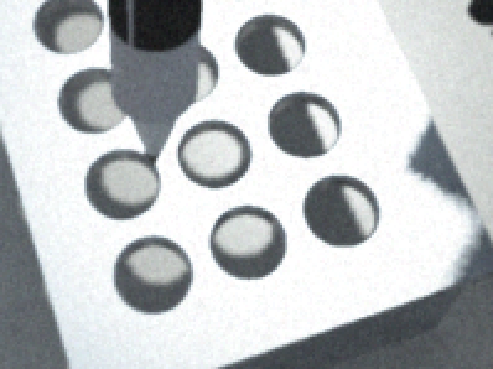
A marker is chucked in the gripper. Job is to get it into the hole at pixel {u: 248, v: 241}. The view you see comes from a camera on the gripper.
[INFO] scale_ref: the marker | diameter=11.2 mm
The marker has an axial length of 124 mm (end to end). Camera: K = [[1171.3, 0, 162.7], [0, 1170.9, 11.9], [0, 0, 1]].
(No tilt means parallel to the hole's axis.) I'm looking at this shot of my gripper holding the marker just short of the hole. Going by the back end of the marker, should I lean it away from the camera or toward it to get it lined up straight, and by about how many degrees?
Toward the camera, 4.0°
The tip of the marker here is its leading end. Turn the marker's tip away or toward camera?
away
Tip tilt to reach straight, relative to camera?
4.0° away from the camera.
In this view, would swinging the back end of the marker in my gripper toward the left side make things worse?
No
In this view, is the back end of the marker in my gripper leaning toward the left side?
No
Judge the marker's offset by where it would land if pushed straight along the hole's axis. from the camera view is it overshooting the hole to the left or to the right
to the left
